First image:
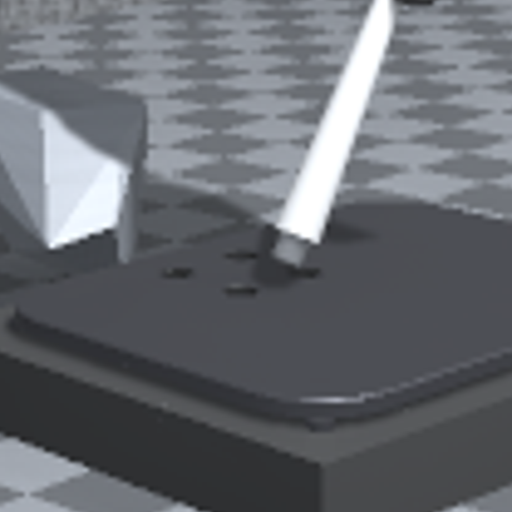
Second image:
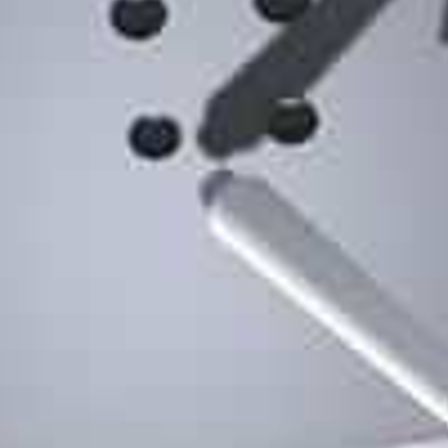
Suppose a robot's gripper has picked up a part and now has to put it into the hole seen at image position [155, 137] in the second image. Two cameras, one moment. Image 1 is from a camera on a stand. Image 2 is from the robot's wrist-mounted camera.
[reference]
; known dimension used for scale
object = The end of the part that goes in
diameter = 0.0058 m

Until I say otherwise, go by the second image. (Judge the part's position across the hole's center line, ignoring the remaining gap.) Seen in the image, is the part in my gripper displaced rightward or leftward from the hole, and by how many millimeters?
Rightward, 7.3 mm

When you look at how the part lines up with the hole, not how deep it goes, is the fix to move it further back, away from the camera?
No

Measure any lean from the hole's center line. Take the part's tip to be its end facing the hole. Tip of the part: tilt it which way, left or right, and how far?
29.2° to the right

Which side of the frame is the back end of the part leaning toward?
Right
